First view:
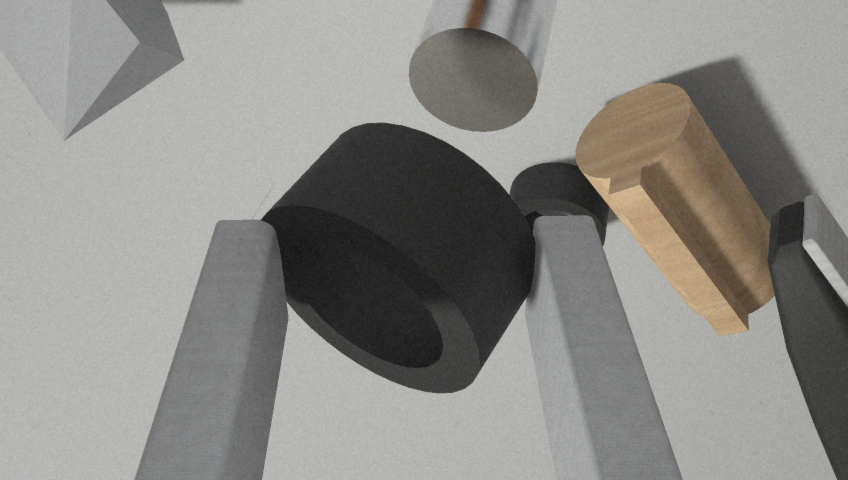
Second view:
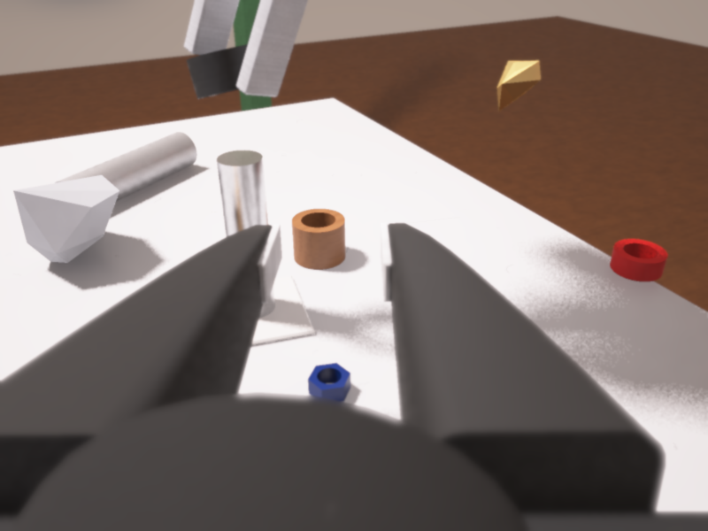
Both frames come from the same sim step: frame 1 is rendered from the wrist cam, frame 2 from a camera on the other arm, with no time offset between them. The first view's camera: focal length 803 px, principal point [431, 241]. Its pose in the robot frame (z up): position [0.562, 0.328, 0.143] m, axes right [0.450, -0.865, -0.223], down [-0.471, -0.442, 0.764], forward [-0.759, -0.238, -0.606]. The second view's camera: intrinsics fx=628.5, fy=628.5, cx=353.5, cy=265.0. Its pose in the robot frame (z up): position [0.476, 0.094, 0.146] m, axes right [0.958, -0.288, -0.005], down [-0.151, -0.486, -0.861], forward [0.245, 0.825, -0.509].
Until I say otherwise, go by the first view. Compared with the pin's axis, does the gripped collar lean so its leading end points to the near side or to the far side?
near side
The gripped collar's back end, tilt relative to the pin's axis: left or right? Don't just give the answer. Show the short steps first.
Leading end at [429, 220]
10 mm back along its center line: [377, 287]
If it were straight, that would be at [406, 297]
The difference has a component of 30.8 px left
At about 10.19 px/mm, that's 30.8 / 10.19 = 3.0 mm
Its back end leans asin(3.0 / 10) = 17° that way, so its leading end points right
Answer: left
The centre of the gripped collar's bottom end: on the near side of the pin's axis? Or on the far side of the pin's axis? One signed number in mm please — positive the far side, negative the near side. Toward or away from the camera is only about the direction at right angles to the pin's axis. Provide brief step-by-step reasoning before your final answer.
The first view: leading end at [429, 220], pin at [472, 83]
The second view: leading end at [235, 90], pin at [239, 157]
Let g be the gap along the axis, d the offset away from the first view's camera, and s the offset to the right in the first view
s ≈ -0.2 mm
In the first view it looks 14.8 mm out along the axis: 0.66 g + 0.75 d = 14.8
In the second view it looks 22.4 mm out along the axis: 0.94 g - 0.13 d - 0.32 s = 22.4
Solving: g = 23.6 mm, d = -1.0 mm
Answer: -1.0
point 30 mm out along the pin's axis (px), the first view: [415, 273]
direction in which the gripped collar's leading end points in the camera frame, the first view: [0.51, -0.67, 0.53]
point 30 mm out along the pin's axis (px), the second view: [230, 71]
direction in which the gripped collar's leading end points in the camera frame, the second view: [0.22, 0.93, 0.29]
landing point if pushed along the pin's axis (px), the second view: [242, 157]
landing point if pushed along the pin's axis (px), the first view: [472, 76]
